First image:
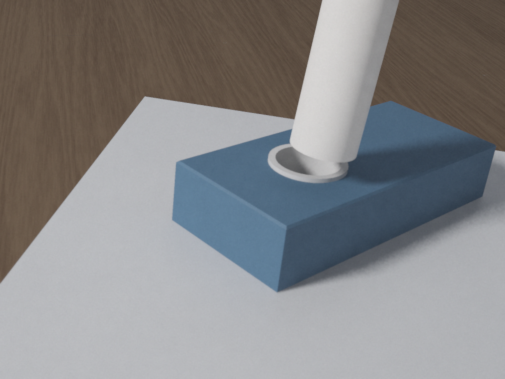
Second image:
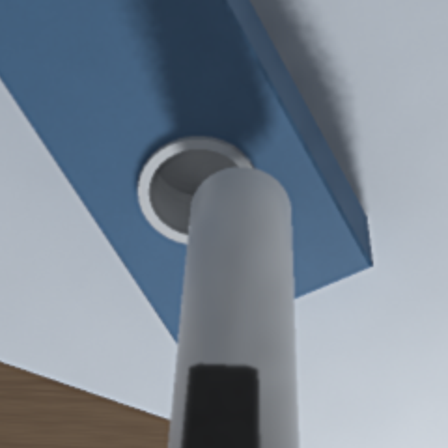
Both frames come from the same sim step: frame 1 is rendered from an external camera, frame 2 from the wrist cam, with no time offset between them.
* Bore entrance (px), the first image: (308, 160)
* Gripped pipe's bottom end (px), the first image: (323, 147)
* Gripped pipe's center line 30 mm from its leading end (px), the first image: (353, 27)
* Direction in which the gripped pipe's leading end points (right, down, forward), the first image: [-0.19, 0.89, 0.42]
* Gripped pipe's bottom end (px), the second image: (240, 213)
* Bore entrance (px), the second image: (199, 193)
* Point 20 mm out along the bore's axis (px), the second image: (195, 257)
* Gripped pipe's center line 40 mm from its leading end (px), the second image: (237, 336)
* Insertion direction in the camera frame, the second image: [0.02, -0.59, 0.80]
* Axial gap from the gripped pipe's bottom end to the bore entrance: 7 mm
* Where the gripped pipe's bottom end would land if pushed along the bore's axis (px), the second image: (240, 191)
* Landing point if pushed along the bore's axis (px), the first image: (319, 172)
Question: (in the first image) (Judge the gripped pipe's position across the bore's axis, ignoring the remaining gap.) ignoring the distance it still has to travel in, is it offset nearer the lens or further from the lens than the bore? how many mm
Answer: nearer the lens, 6 mm
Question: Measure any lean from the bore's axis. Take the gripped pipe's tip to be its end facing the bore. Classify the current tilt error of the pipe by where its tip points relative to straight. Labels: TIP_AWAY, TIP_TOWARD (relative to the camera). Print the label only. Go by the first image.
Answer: TIP_TOWARD
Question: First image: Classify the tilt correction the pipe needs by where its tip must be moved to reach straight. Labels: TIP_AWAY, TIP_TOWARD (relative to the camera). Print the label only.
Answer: TIP_AWAY
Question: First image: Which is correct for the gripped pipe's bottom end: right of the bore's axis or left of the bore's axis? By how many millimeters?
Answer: Right, 3 mm
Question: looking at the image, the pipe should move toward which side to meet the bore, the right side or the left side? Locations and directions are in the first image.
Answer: the left side
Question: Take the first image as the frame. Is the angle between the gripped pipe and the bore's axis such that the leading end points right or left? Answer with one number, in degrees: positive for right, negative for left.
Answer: -5
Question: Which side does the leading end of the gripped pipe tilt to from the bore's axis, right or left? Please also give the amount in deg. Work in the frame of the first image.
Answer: Left, 5°
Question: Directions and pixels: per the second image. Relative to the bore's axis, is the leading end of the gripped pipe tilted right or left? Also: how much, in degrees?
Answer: Right, 1°
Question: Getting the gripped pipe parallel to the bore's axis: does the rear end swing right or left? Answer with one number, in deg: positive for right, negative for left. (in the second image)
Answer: +1
